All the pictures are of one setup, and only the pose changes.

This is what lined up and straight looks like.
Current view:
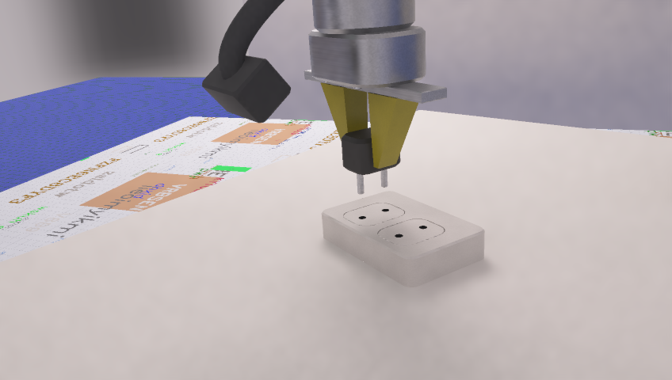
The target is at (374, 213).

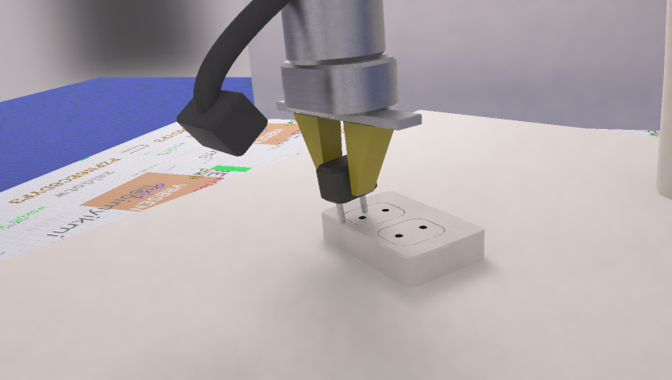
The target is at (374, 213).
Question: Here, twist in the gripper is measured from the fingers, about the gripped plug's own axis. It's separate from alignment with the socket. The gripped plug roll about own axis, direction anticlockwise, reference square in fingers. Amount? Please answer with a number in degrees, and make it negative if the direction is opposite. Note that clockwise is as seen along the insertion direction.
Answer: 0.0
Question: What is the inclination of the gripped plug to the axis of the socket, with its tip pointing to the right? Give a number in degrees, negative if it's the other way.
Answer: 6.6
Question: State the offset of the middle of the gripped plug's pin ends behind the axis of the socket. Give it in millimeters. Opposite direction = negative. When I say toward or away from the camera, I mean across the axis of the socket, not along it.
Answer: -6.3
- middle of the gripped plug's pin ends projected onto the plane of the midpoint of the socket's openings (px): (354, 218)

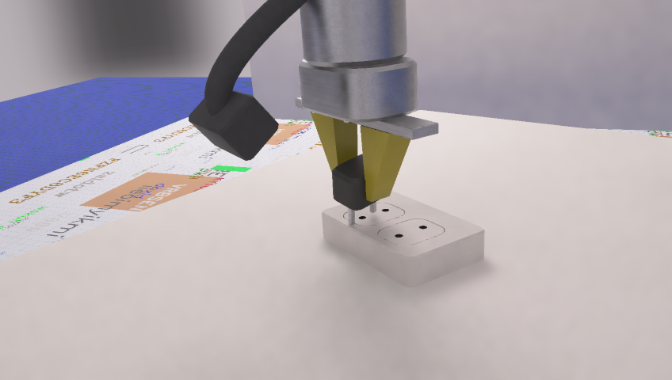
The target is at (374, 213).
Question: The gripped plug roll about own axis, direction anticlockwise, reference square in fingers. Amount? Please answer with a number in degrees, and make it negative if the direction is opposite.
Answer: 7.7
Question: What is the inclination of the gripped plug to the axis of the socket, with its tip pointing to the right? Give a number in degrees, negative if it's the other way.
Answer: -1.7
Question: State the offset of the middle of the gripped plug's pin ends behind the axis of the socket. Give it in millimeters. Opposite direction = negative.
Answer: -8.6
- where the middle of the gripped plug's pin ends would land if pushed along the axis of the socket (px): (362, 219)

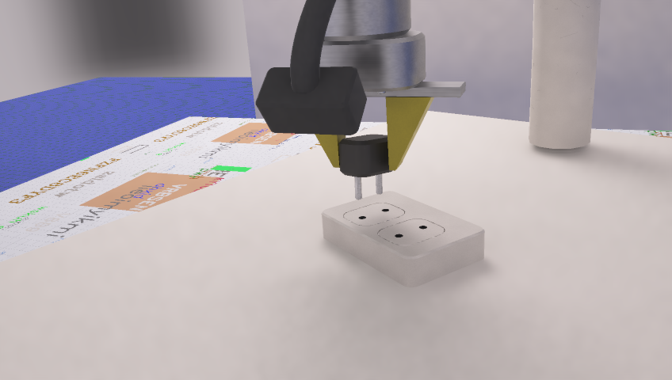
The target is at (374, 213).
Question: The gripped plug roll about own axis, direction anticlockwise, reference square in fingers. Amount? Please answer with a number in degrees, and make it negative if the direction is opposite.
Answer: -27.2
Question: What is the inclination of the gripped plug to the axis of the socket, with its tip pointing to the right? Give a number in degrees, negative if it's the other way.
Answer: -0.8
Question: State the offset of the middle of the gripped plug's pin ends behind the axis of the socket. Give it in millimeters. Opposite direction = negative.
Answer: -1.6
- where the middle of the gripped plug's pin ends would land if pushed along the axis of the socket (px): (370, 215)

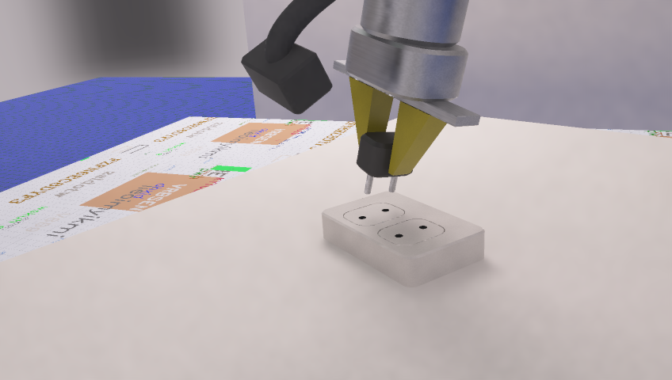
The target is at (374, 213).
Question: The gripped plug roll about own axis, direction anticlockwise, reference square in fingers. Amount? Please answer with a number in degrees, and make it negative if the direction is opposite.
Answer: -5.7
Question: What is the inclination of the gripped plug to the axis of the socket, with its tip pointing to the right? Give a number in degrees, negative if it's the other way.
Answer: -12.3
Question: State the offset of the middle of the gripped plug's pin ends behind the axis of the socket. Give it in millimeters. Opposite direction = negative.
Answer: 5.1
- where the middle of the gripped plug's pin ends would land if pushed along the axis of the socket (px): (380, 210)

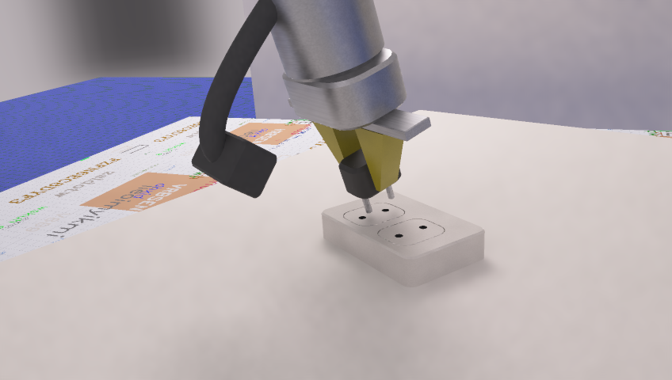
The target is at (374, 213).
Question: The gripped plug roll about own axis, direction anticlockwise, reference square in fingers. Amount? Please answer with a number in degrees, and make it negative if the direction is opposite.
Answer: -2.5
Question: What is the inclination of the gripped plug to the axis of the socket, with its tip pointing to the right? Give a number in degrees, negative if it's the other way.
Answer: 12.5
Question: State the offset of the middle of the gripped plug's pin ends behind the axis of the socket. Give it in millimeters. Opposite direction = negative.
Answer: 3.1
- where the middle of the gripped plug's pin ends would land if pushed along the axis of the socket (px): (381, 211)

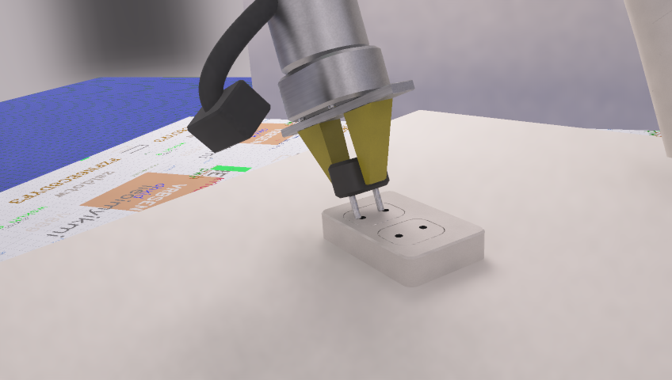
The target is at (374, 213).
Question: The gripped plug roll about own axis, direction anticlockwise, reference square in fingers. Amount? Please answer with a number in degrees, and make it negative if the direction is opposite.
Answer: -5.8
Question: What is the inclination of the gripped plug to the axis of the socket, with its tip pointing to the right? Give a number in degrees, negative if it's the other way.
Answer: 12.9
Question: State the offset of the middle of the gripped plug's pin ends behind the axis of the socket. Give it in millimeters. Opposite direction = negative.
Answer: -2.9
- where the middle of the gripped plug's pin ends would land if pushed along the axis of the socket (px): (370, 215)

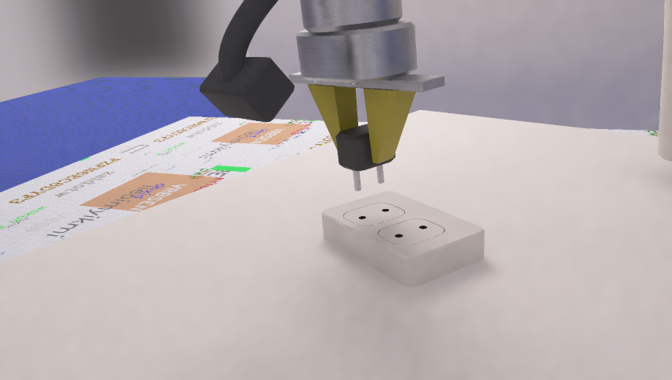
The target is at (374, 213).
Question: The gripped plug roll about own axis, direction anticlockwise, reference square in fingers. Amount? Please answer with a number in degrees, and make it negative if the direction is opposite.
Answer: -5.9
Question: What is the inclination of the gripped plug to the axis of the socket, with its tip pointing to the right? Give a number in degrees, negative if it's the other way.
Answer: 2.7
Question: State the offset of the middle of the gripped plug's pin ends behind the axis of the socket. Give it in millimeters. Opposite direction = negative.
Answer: 2.9
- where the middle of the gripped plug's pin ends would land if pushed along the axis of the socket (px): (371, 212)
